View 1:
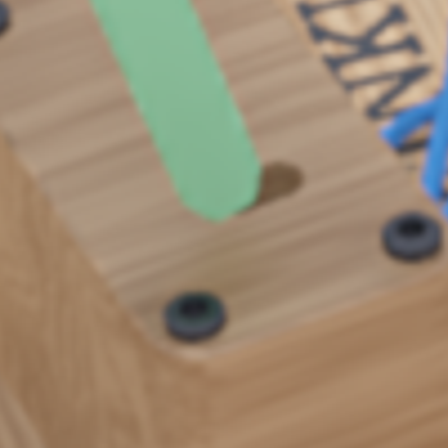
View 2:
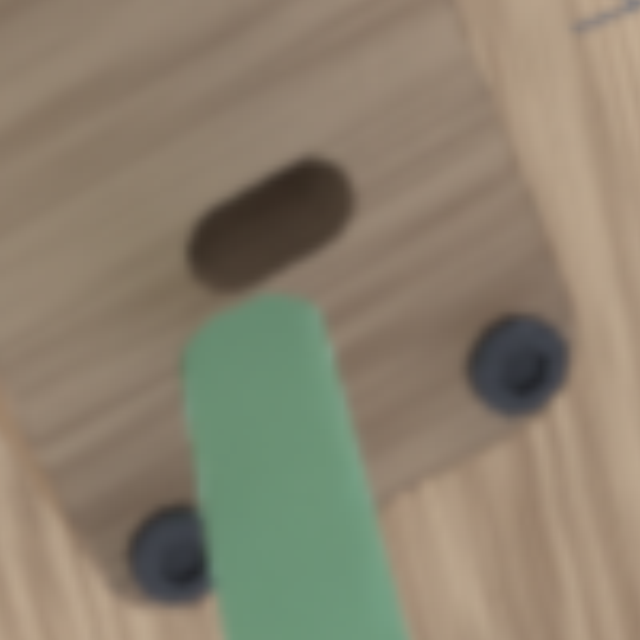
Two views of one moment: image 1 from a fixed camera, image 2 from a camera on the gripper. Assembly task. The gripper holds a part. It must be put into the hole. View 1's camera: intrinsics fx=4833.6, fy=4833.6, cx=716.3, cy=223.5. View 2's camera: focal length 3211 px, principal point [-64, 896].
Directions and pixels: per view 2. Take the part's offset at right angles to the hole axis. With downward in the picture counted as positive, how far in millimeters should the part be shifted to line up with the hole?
-5.5 mm
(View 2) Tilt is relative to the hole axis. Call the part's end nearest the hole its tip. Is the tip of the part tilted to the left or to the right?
The tip is tilted to the right.
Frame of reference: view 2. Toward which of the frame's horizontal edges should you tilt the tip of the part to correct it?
Toward the bottom edge
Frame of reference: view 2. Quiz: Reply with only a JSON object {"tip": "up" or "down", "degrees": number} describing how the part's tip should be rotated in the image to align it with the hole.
{"tip": "down", "degrees": 3}
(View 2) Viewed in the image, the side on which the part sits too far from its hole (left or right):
Left
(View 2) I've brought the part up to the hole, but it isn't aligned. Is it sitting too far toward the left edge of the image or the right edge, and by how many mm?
The left edge, 2.1 mm
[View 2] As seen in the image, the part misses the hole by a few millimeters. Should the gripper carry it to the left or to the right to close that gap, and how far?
To the right, 2.1 mm
